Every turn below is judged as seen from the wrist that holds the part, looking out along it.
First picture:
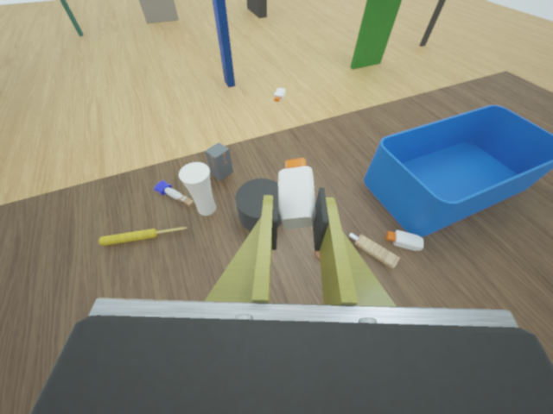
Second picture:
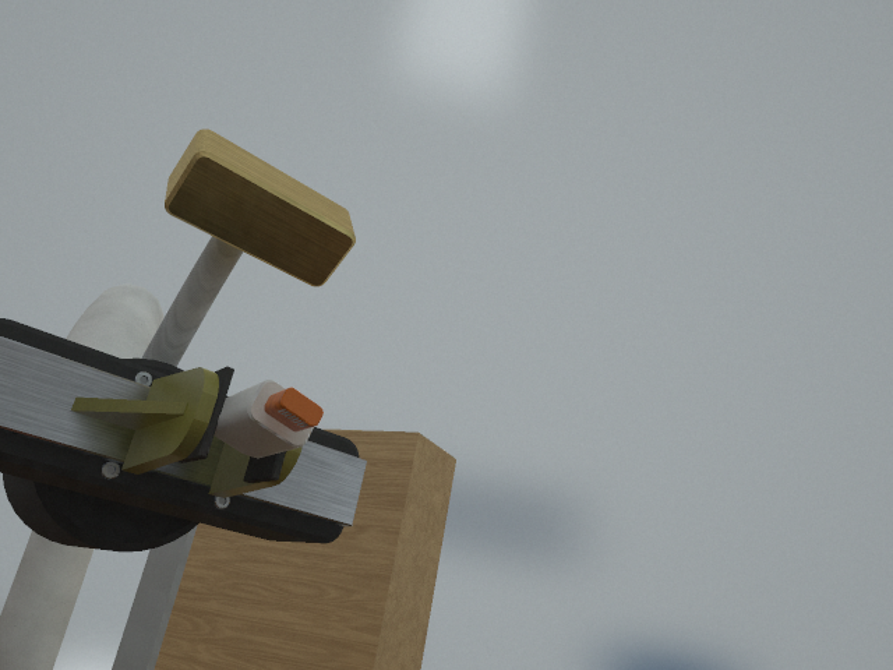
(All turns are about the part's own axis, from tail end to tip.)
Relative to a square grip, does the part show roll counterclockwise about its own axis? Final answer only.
Yes

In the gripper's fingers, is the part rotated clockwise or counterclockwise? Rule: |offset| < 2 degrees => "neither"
Counterclockwise
